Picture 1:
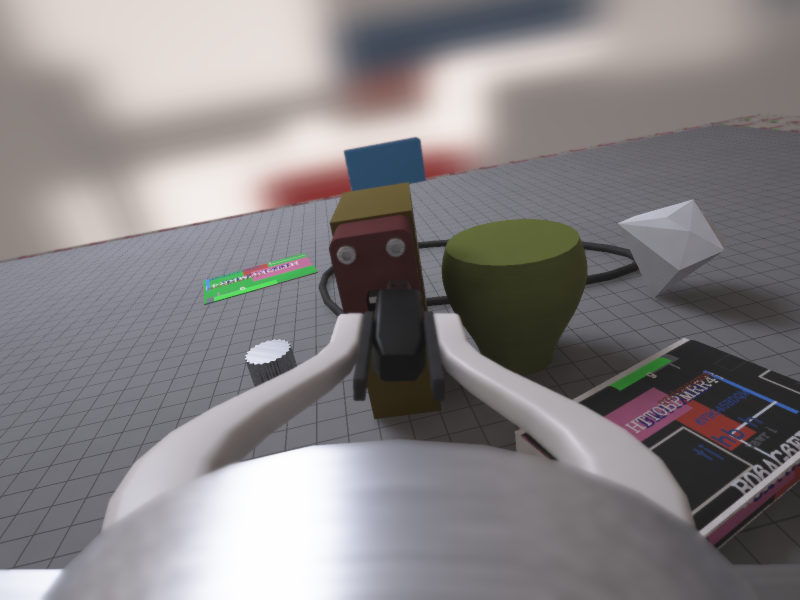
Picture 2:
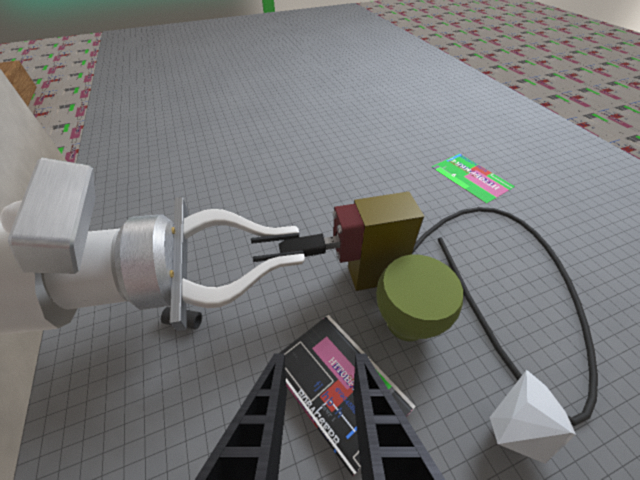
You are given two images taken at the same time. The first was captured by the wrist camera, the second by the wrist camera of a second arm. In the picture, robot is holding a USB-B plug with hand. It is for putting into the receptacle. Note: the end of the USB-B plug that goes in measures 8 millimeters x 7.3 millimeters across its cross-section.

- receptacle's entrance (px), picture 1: (378, 300)
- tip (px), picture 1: (398, 288)
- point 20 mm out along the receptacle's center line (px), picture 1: (376, 329)
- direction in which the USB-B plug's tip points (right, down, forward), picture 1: [-0.01, -0.43, 0.90]
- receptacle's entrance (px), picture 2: (337, 236)
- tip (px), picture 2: (339, 240)
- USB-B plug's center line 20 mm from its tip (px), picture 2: (313, 245)
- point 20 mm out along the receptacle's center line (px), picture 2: (312, 240)
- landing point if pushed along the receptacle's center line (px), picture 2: (339, 240)
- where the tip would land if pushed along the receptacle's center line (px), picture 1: (398, 288)
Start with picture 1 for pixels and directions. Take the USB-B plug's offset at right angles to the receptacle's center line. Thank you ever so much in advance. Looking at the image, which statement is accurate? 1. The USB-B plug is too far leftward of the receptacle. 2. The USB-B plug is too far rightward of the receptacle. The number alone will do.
2
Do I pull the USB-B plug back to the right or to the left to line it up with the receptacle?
left
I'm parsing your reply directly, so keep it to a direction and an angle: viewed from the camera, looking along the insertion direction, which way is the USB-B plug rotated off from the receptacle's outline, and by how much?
clockwise 9°
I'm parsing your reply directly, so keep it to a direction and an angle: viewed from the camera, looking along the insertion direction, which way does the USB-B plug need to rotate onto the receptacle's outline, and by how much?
counterclockwise 9°
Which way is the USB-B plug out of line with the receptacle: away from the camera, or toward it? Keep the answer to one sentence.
It is out of line toward the camera.
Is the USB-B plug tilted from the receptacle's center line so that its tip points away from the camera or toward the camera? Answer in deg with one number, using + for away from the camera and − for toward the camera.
0
